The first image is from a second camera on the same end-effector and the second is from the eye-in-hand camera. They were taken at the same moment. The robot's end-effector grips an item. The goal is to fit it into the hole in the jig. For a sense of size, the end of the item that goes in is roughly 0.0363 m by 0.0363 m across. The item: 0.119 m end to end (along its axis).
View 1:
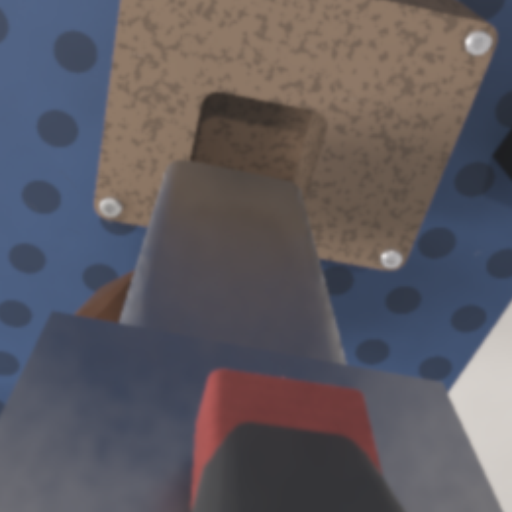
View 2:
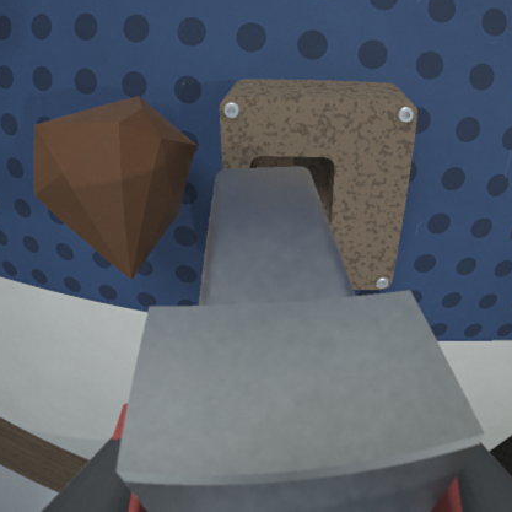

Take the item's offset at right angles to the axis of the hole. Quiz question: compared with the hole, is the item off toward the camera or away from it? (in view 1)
Away from it

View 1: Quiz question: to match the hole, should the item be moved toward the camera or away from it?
Toward it

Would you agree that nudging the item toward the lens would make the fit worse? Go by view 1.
No

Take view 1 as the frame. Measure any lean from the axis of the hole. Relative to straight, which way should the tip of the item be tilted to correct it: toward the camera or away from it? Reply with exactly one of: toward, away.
toward

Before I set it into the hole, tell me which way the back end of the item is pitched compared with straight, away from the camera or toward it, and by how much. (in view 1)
Toward the camera by 7.8°

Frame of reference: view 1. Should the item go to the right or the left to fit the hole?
It should go to the right.

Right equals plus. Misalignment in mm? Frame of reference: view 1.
-9 mm

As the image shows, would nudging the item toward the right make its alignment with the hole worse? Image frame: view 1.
No
